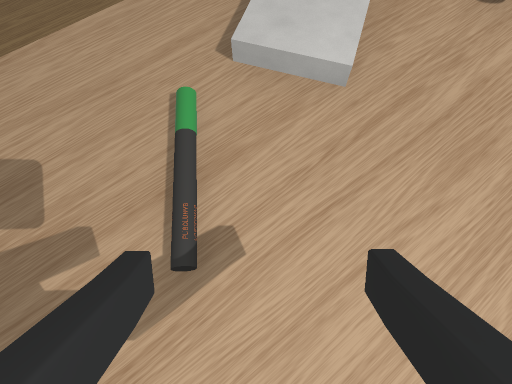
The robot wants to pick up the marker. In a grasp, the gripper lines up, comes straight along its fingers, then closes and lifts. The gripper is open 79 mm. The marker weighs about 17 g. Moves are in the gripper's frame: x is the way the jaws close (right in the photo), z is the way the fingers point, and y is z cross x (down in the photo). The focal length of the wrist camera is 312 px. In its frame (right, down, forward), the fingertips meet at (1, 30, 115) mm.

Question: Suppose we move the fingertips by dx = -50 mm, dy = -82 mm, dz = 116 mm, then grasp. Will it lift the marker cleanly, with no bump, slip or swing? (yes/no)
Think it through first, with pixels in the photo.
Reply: Open fingertips: (121, 73) and (240, 71)
Their height above the table: 49 mm
Way in: clear.
Between the pads: nothing. They close 35 mm short of it.
Answer: no

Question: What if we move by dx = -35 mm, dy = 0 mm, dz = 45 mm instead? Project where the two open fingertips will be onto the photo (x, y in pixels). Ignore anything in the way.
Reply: (113, 228) and (267, 227)

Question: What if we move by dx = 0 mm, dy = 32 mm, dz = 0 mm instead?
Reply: (160, 344) and (359, 343)

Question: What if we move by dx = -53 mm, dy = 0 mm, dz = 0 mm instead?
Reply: (10, 274) and (222, 272)

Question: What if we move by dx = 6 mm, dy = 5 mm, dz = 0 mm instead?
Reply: (169, 284) and (381, 283)
